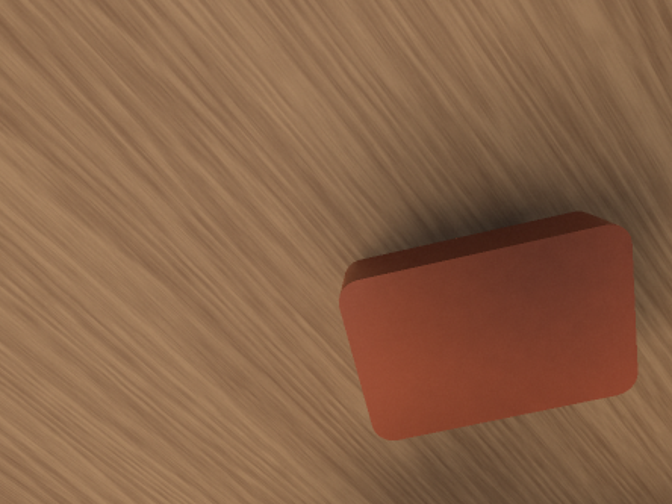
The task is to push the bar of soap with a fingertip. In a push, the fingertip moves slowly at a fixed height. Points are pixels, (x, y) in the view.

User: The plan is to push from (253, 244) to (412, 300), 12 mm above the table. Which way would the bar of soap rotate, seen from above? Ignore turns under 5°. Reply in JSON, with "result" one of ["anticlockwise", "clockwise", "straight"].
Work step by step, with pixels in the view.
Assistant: In the view, it goes mostly right.
The center of mass is at (485, 326).
The push's line passes through the center of mass.
Pushing right, through the center of mass, slides it with almost no turn.
Answer: {"result": "straight"}
